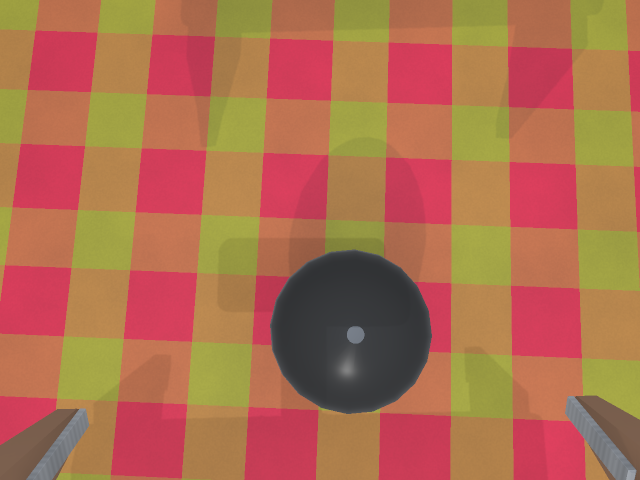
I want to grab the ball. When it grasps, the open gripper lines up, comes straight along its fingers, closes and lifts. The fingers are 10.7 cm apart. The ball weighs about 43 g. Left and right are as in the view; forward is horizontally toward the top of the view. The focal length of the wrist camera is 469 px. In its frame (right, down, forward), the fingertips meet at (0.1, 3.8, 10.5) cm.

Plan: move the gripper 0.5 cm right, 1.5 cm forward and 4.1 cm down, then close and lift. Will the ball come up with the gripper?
Yes.
